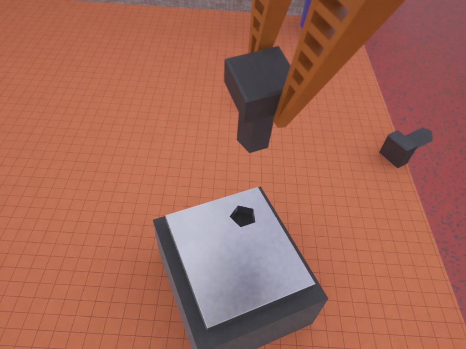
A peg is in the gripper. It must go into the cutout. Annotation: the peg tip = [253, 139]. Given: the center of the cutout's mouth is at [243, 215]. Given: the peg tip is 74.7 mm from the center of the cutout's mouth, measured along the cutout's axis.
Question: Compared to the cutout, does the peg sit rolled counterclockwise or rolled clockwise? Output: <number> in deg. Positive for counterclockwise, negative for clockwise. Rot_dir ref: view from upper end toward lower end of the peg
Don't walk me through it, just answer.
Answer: -3
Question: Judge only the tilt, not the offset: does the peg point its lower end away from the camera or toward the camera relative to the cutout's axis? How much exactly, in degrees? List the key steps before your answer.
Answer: Lower end at [253, 139]
50 mm back along its center line: [263, 73]
If it were straight, that would be at [264, 59]
The difference has a component of 12.5 px toward the camera
At about 1.27 px/mm, that's 12.5 / 1.27 = 9.8 mm
Its upper end leans asin(9.8 / 50) = 11° that way, so its lower end points away from the camera
Answer: away, 11°
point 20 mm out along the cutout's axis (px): [245, 198]
